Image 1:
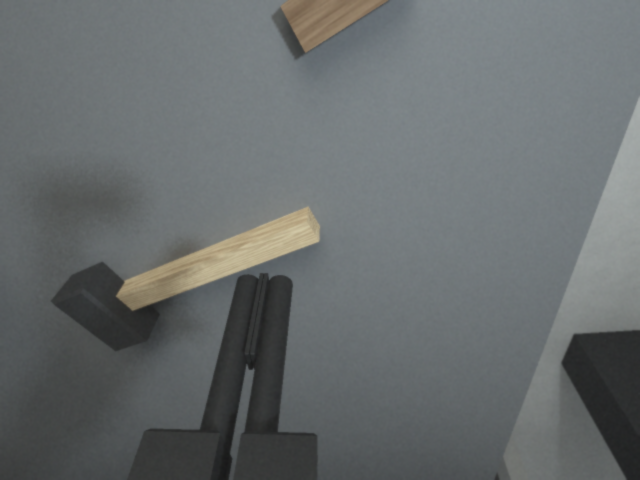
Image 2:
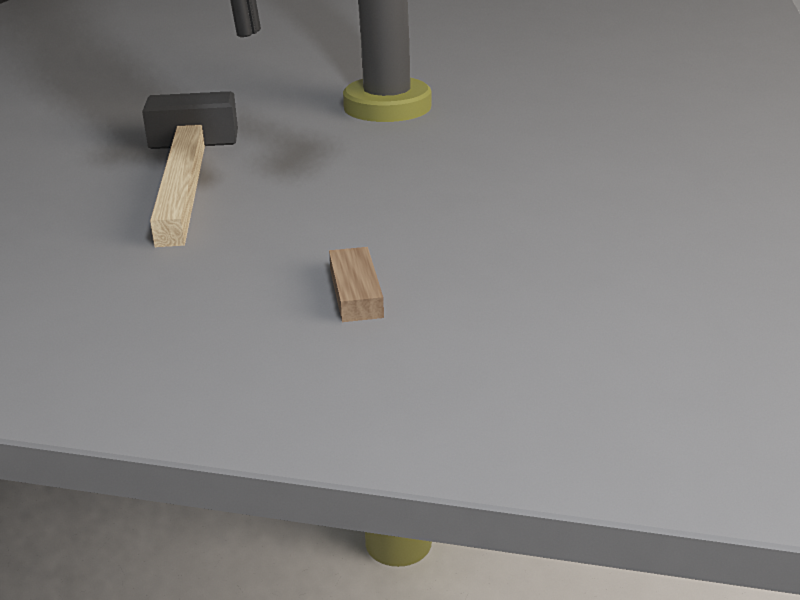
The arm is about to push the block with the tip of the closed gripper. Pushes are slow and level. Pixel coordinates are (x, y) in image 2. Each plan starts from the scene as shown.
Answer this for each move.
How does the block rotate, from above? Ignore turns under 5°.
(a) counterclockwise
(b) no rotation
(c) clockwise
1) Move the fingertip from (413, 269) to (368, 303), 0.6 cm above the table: c
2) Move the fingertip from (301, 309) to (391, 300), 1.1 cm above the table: a
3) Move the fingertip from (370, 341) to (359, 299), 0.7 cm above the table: b
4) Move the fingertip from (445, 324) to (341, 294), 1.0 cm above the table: c
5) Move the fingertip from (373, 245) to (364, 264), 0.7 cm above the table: b
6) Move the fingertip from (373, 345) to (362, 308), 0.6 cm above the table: b
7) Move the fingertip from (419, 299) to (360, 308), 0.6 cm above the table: c
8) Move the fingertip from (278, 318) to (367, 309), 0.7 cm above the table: a
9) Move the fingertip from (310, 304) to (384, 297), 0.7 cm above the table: a
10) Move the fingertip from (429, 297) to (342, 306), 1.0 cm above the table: c
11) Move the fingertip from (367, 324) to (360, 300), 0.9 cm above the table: b
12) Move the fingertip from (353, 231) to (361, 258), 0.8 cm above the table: b
